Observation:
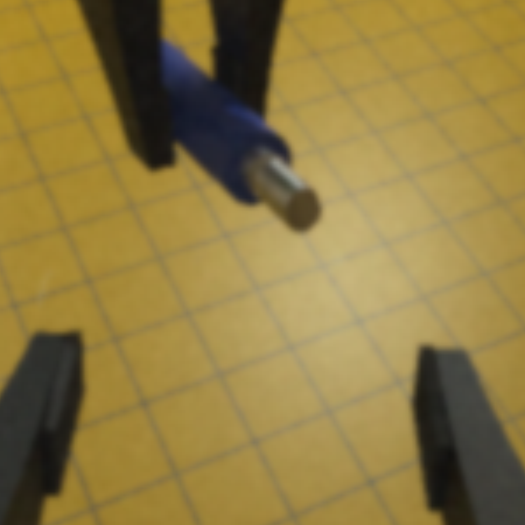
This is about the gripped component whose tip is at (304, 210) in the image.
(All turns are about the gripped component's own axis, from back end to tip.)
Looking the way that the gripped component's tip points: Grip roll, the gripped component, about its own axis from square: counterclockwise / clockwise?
clockwise
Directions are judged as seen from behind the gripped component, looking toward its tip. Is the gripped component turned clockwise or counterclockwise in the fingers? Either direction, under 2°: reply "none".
clockwise
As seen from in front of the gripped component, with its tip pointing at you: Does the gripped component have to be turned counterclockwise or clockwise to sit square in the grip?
clockwise
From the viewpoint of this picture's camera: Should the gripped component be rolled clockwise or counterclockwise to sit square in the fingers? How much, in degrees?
15.6° clockwise
